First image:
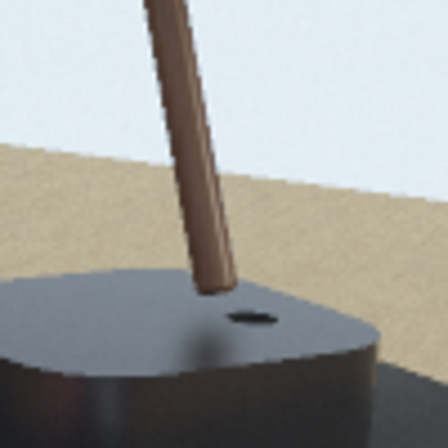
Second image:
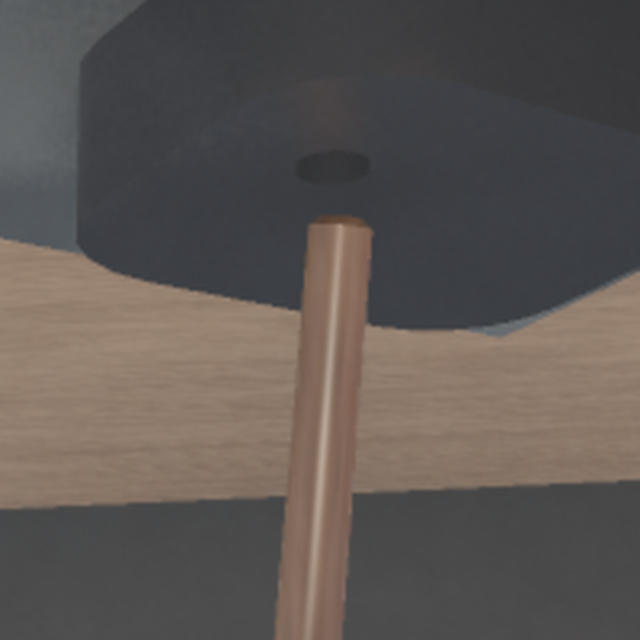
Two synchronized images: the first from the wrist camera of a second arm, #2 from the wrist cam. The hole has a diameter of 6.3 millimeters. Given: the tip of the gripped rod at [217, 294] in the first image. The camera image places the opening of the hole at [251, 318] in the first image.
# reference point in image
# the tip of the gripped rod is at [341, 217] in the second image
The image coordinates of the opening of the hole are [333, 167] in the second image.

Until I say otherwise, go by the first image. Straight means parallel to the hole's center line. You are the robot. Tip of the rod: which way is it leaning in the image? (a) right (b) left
a

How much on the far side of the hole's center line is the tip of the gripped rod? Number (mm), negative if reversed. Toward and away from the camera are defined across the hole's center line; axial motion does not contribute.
1

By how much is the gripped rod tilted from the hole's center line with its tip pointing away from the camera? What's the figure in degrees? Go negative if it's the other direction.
-12

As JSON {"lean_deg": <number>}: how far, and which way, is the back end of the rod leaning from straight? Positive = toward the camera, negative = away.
{"lean_deg": -12}
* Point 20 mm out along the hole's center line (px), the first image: [264, 151]
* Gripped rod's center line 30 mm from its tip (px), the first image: [172, 43]
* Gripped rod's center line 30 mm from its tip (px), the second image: [310, 613]
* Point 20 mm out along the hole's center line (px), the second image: [347, 418]
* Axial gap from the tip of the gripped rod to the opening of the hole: 2 mm
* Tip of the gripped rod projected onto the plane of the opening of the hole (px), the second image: [339, 189]
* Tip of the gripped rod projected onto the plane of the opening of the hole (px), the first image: [216, 314]
